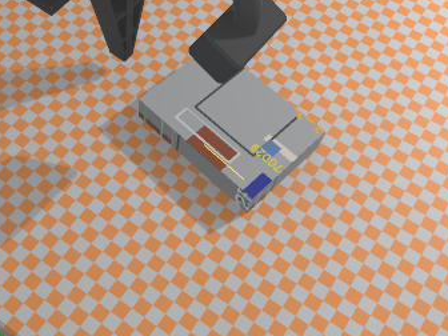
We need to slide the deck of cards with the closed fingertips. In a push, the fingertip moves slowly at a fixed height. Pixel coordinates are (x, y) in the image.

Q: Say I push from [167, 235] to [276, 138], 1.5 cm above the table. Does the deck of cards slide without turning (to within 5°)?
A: No
